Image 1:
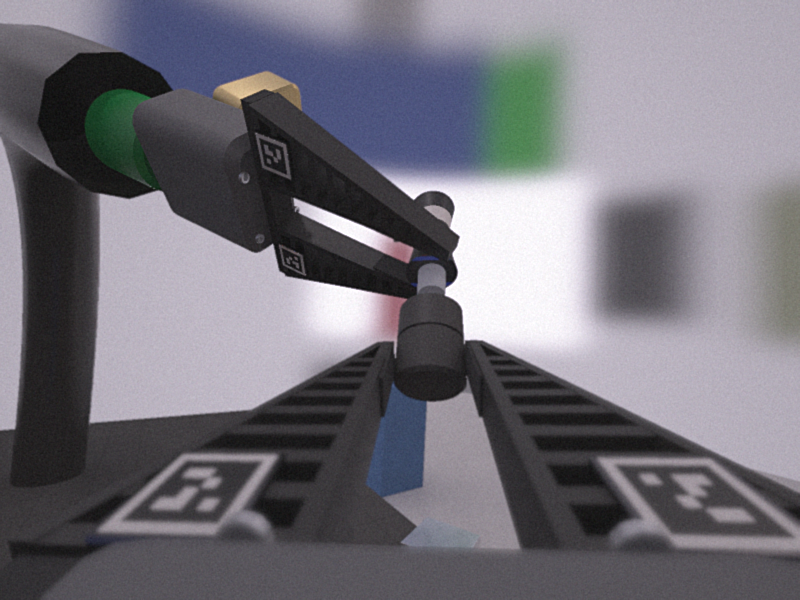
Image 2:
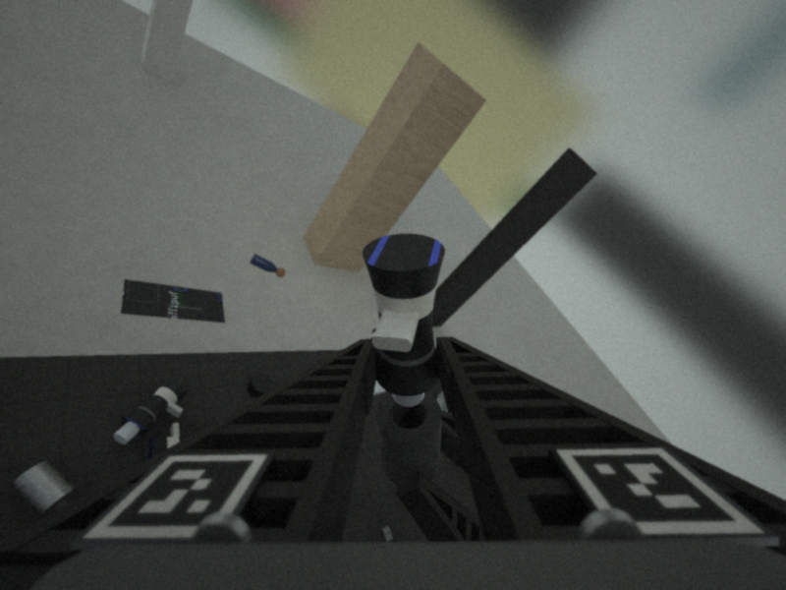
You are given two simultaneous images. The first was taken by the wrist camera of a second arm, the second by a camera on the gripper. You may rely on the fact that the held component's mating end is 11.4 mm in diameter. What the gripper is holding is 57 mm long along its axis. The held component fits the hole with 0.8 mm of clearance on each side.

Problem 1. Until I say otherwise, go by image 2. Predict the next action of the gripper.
It's lined up and straight, so slide it straight in.
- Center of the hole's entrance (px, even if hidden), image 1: [431, 314]
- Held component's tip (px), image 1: [431, 294]
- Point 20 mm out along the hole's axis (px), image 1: [431, 276]
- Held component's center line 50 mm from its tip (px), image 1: [432, 218]
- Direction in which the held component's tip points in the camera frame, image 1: [-0.07, 0.76, -0.65]
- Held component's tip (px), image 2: [408, 394]
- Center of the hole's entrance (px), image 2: [409, 412]
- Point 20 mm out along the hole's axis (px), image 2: [407, 374]
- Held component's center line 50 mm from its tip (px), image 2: [404, 273]
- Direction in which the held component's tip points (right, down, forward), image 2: [0.05, 0.83, 0.55]
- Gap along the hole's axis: 10 mm
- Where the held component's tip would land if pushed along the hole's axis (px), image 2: [408, 412]
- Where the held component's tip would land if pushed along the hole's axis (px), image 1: [431, 314]
